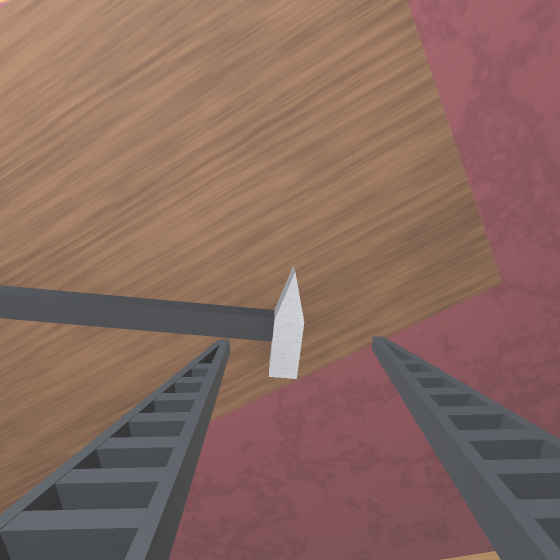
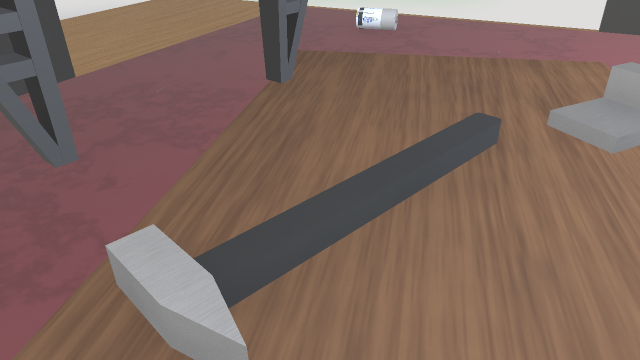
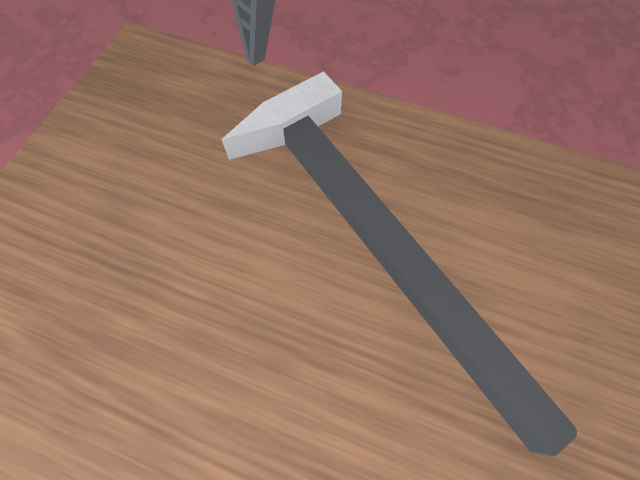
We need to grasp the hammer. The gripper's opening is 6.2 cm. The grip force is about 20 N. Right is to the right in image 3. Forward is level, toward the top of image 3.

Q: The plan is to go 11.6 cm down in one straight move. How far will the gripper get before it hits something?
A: About 9.8 cm
